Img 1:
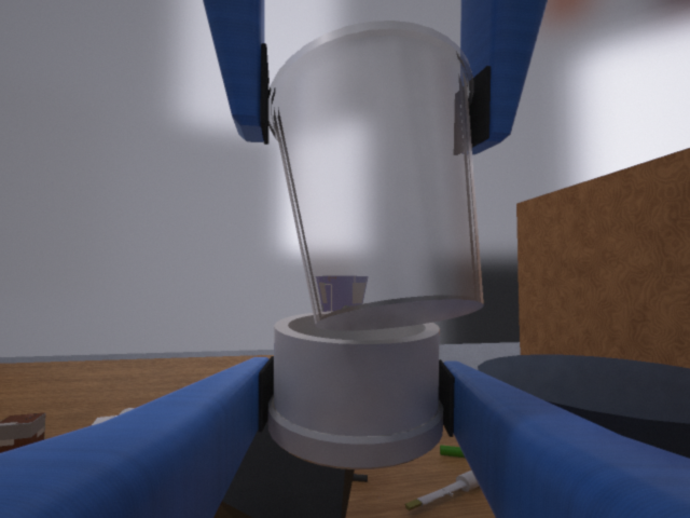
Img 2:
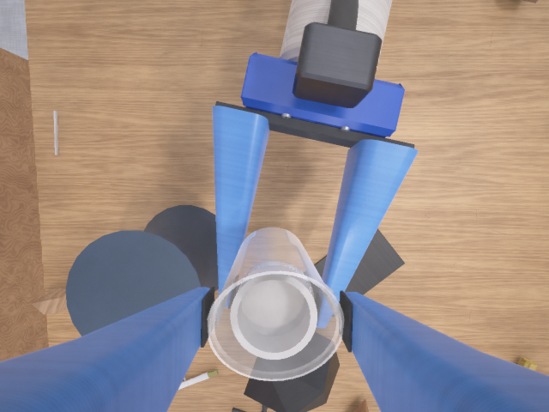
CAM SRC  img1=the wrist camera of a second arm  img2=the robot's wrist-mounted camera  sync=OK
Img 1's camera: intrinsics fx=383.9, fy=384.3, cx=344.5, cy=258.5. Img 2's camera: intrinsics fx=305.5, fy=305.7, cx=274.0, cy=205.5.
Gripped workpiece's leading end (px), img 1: (397, 317)
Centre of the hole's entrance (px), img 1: (356, 324)
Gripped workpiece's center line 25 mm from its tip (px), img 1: (382, 208)
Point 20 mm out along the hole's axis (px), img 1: (357, 255)
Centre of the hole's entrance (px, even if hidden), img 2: (273, 316)
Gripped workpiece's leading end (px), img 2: (271, 257)
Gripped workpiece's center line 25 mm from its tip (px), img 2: (273, 286)
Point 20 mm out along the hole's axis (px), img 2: (273, 332)
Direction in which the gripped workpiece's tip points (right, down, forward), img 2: [-0.04, -0.35, 0.93]
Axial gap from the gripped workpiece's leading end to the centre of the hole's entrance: 0.79 cm
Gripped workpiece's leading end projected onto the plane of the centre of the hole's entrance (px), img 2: (271, 254)
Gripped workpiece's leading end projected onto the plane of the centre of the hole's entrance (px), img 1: (397, 355)
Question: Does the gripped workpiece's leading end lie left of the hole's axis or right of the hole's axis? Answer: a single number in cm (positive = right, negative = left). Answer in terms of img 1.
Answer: 1.00
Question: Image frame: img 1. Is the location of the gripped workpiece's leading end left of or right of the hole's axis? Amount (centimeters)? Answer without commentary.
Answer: 1.00 cm right
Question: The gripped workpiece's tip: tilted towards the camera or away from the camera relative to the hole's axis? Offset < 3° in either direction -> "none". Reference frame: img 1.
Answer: Towards
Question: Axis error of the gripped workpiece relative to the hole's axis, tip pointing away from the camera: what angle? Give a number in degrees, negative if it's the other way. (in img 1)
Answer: -19
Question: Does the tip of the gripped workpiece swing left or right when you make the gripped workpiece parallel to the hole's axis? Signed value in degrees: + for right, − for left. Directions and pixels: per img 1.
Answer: -8
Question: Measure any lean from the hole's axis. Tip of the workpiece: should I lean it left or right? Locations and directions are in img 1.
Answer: Left.
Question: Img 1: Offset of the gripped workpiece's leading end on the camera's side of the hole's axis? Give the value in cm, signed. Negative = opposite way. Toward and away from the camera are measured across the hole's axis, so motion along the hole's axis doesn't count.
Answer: 3.23
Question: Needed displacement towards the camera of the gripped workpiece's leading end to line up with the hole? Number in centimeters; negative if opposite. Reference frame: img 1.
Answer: -3.23
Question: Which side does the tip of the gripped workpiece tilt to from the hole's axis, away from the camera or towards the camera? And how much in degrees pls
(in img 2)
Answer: 20° towards
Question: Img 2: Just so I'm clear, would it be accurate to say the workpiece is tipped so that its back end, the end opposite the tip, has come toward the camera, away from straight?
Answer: No
